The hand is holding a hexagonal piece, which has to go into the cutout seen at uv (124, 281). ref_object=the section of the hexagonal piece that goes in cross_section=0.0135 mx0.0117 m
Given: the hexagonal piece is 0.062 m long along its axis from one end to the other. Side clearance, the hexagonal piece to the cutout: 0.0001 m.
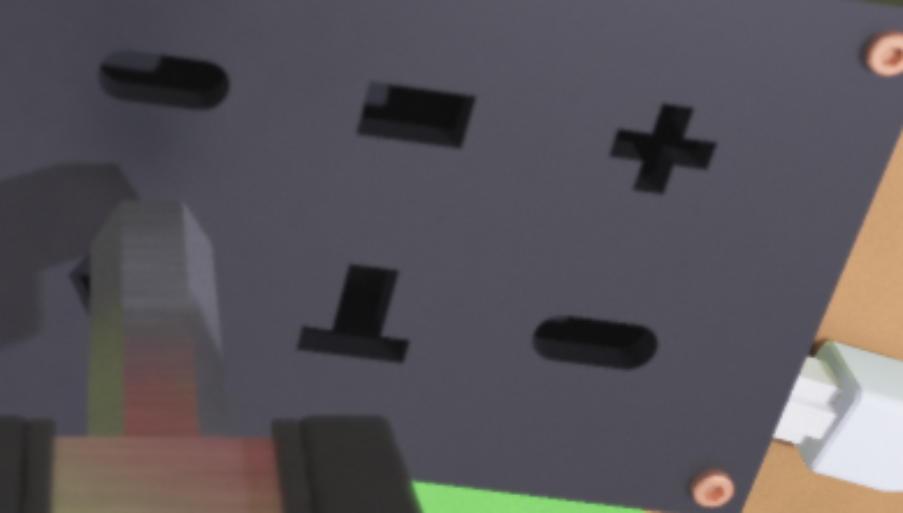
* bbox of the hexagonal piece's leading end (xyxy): [94, 200, 207, 287]
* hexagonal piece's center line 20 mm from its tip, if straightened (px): (155, 356)
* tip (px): (151, 244)

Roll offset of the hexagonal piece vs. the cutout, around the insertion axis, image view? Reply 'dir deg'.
ccw 9

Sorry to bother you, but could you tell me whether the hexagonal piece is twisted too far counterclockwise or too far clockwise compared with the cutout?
Counterclockwise
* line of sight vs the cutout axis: 35 deg

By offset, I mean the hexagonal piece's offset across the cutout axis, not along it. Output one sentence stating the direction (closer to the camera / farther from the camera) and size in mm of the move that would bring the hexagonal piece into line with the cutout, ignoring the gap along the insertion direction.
Move it 13.4 mm farther from the camera.
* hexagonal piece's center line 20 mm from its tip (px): (155, 356)
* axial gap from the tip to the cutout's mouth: 11.8 mm
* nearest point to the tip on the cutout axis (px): (125, 341)
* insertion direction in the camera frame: [0.00, -0.45, 0.89]
